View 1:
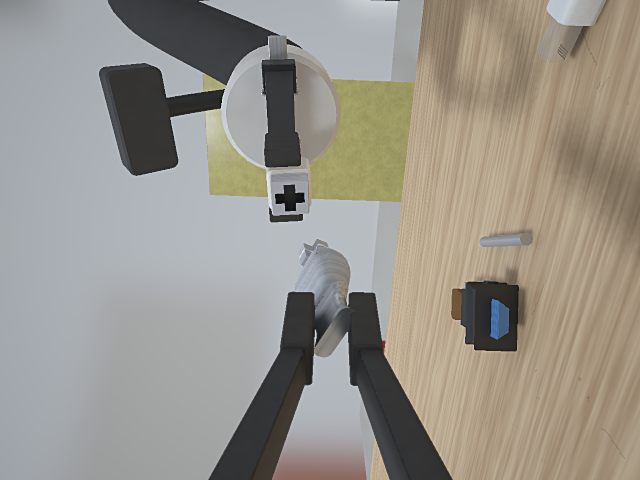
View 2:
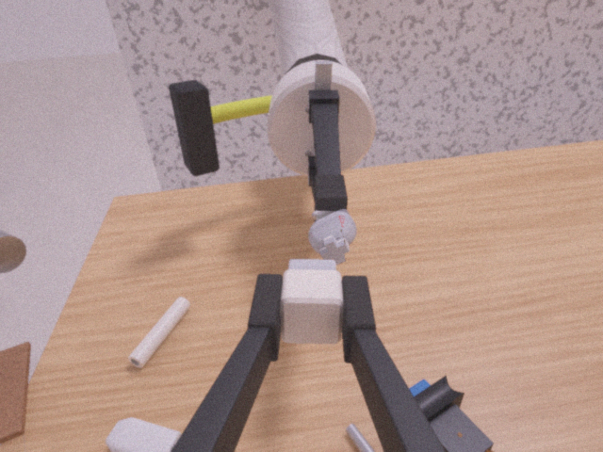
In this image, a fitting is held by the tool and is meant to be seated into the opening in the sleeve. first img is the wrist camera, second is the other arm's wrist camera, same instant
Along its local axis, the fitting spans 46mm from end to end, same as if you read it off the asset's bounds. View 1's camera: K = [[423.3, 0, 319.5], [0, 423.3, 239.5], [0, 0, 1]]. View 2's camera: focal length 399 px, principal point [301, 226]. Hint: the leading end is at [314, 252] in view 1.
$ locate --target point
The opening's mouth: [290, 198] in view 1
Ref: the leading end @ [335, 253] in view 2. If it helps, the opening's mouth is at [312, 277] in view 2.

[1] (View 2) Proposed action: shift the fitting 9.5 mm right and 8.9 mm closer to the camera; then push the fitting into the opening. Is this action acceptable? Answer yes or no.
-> No. That move goes the wrong way. Swing the fitting's rear end 3° closer to the camera, pivoting on its leading end. Turn it 29° counterclockwise, as seen from its rear end. Shift the fitting 9.5 mm left and 8.9 mm closer to the camera. Then slide it straight in.
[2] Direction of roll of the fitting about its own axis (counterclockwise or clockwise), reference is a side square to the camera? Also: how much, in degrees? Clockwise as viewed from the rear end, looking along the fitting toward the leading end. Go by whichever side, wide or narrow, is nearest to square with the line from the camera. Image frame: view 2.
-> 20° clockwise
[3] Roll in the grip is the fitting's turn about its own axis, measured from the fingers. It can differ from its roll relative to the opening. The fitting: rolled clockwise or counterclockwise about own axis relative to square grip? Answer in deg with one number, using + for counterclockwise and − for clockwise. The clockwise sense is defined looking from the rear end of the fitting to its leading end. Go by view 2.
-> -29
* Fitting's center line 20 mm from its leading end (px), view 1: [322, 282]
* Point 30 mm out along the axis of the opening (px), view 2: [312, 234]
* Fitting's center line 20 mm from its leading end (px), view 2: [332, 232]
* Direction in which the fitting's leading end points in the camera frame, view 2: [-0.01, 0.45, -0.89]
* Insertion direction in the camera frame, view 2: [-0.03, 0.50, -0.86]
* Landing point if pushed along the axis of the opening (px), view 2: [338, 295]
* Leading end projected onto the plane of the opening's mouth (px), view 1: [309, 217]
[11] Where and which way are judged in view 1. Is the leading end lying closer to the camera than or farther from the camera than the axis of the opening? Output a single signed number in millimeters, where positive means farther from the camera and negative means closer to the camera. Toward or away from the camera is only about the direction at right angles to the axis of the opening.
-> 10.3
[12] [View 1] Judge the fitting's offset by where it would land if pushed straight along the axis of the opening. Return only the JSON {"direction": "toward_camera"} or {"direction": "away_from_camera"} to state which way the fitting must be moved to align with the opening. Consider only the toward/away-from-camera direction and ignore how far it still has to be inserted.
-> {"direction": "toward_camera"}
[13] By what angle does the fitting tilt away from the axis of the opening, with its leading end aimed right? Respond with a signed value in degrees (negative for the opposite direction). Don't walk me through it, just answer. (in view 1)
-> -3
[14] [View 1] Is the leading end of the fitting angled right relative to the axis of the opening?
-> No
